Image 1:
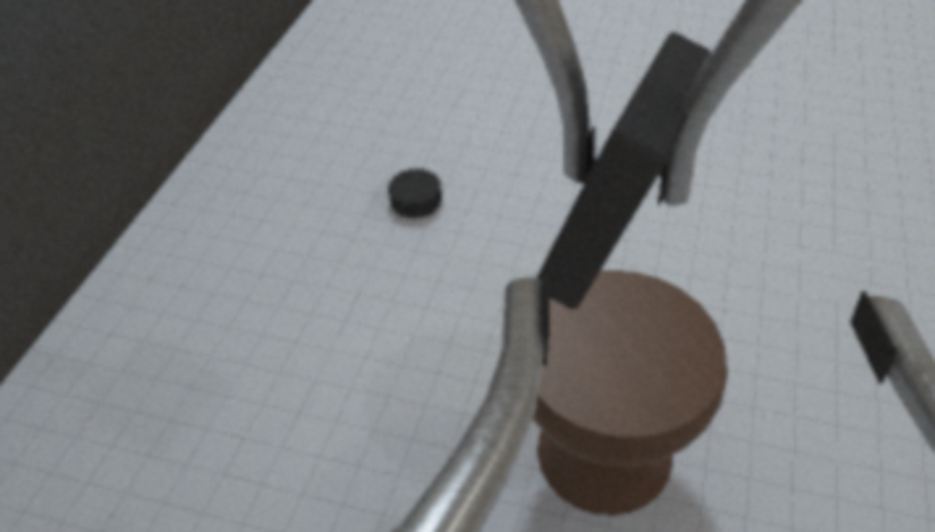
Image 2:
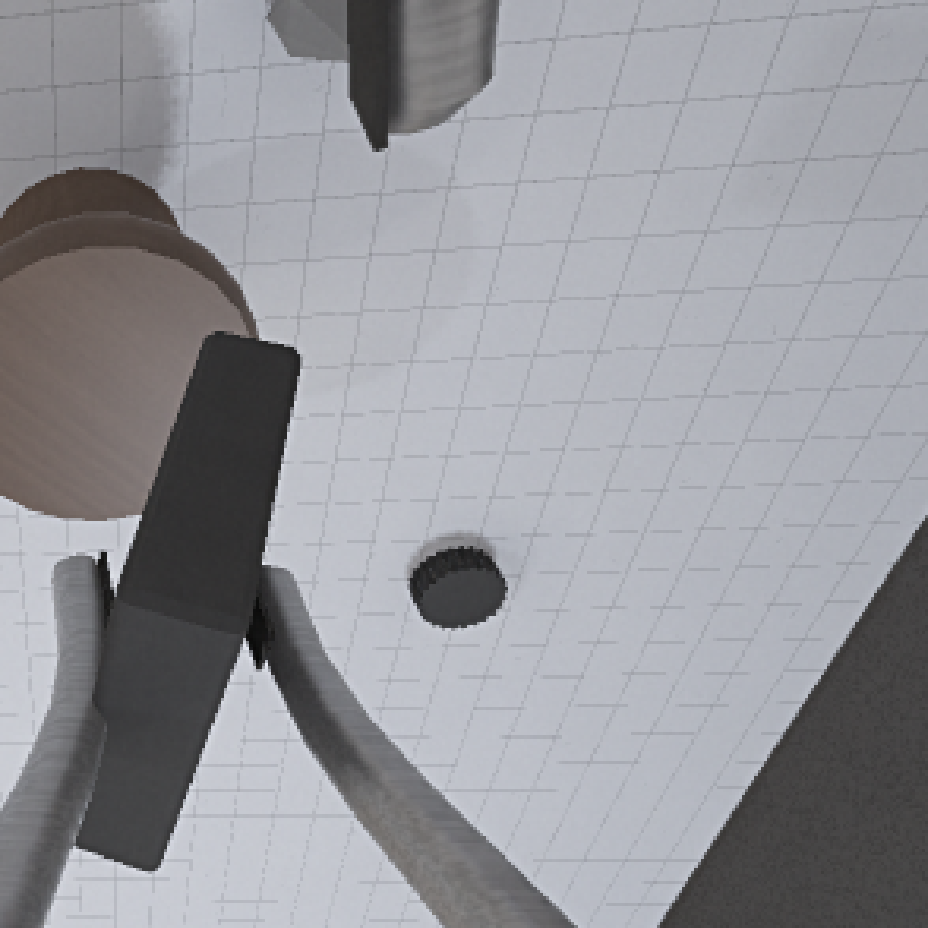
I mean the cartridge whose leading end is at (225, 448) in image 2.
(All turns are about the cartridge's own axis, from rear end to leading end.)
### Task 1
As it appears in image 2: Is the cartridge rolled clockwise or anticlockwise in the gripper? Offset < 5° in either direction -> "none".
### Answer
Clockwise
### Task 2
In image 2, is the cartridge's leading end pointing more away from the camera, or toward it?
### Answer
Toward
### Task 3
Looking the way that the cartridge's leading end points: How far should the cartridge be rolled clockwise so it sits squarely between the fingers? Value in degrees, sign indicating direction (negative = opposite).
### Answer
19
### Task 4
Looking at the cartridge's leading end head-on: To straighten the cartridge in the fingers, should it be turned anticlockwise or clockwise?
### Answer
Anticlockwise
